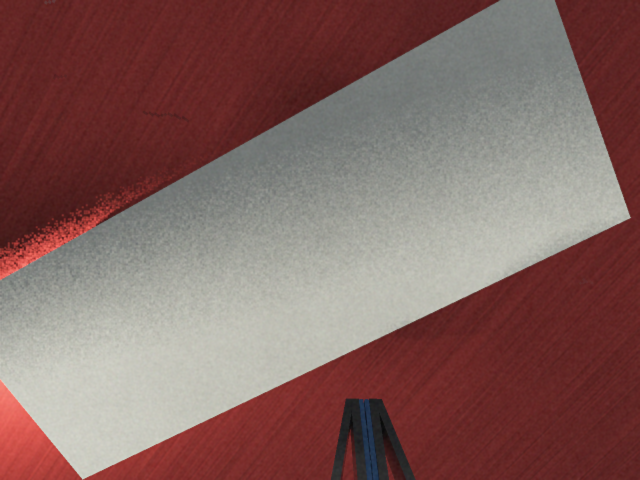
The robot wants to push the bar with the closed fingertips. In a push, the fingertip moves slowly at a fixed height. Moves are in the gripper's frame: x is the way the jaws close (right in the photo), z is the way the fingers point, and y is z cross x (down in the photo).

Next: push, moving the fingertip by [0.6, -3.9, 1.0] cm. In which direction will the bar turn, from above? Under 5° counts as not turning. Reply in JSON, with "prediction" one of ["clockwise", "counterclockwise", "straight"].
{"prediction": "counterclockwise"}
